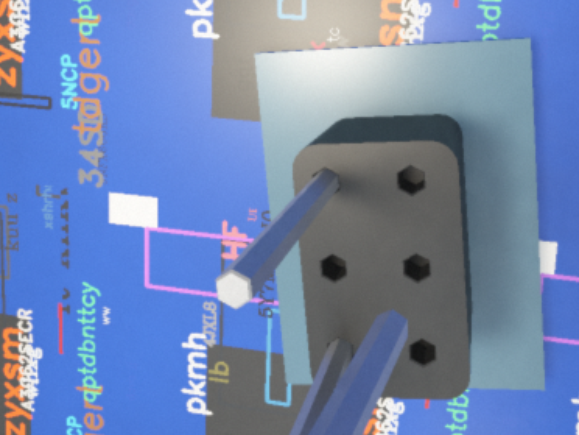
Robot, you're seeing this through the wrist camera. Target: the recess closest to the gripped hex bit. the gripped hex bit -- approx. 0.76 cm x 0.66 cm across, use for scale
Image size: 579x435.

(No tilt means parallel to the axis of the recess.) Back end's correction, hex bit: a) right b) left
a
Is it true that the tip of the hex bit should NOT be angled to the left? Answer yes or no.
no
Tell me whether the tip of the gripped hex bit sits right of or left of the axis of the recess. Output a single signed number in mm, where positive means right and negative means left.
-2.2
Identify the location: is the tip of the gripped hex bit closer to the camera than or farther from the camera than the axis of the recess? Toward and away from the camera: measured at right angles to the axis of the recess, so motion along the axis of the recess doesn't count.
Closer
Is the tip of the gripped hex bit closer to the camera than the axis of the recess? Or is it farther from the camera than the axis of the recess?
Closer
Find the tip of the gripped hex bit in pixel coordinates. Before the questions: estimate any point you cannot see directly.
(393, 324)
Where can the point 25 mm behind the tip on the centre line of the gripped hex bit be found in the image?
(348, 411)
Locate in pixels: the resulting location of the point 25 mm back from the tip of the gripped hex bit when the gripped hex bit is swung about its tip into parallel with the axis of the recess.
(369, 413)
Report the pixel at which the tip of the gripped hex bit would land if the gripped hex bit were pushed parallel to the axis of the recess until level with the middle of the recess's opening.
(415, 243)
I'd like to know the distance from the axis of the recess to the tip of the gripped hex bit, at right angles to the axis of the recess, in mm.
7.4 mm
